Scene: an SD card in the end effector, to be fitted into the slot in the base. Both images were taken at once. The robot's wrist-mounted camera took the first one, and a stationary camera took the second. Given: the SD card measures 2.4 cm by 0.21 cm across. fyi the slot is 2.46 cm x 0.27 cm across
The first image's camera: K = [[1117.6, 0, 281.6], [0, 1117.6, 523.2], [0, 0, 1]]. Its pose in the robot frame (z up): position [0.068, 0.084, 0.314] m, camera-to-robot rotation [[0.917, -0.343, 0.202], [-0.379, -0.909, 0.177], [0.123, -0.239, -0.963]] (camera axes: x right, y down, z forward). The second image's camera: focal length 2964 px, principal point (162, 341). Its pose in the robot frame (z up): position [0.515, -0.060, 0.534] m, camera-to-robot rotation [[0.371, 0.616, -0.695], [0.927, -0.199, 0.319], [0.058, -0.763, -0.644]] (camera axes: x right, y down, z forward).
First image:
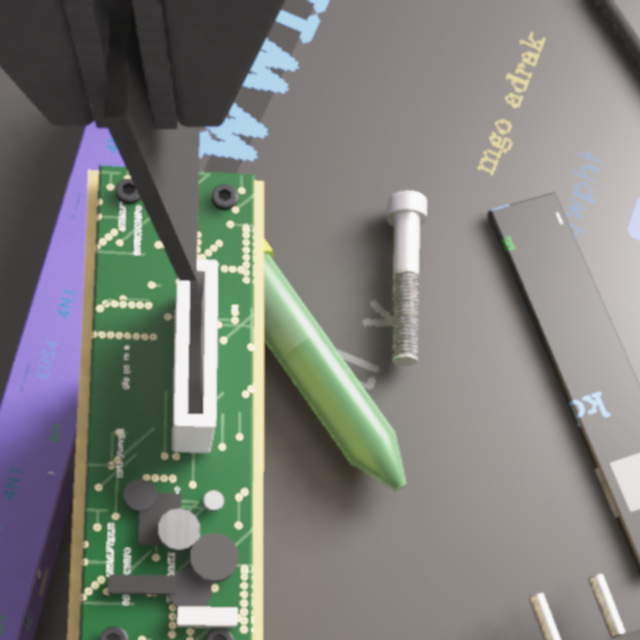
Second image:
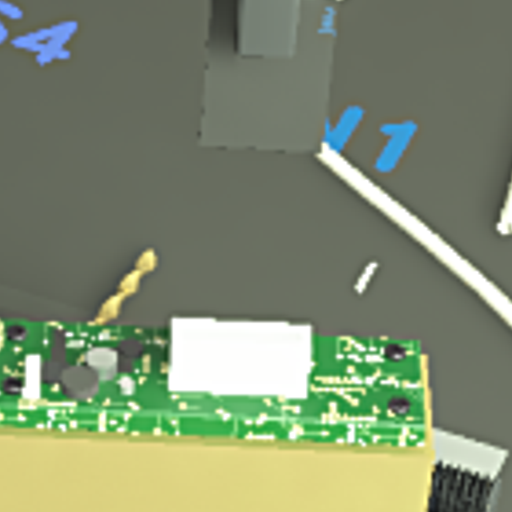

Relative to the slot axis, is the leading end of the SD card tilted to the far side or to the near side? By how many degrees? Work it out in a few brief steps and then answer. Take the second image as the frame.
Leading end at (261, 148)
10 mm back along its center line: (265, 100)
If it were straight, that would be at (265, 106)
The difference has a component of 7.5 px to the far side
At about 3.02 px/mm, that's 7.5 / 3.02 = 2.5 mm
Its tail end leans asin(2.5 / 10) = 14° that way, so its leading end points to the near side
=> 14 degrees to the near side
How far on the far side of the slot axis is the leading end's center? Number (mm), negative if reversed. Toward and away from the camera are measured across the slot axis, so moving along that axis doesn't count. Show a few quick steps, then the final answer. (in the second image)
The second image: leading end at (261, 148), slot at (241, 332)
The first image: leading end at (190, 190), slot at (196, 341)
Let g be the gap along the axis, d the offset away from the second image's camera, and s the offset to the right in the second image
s ≈ 0.2 mm
In the second image it looks 35.9 mm out along the axis: 0.77 g + 0.64 d = 35.9
In the first image it looks -3.0 mm across the axis (right is positive): -1.0 d - 0.02 s = -3.0
Solving: g = 44.1 mm, d = 3.0 mm
=> +3.0
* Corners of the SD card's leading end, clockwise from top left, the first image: (184, 103), (200, 102), (197, 281), (179, 282)
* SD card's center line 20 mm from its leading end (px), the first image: (150, 86)
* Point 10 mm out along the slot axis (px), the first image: (200, 314)
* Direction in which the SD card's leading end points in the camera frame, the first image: [0.13, 0.25, 0.96]
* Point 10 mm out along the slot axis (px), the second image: (245, 294)
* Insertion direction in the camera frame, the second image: [-0.06, 0.76, 0.64]
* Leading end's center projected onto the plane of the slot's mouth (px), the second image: (243, 323)
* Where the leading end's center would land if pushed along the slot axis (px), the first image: (178, 337)
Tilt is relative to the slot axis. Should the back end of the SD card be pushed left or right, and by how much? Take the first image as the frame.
Right, 14°
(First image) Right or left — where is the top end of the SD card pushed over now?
It is pushed over to the left.
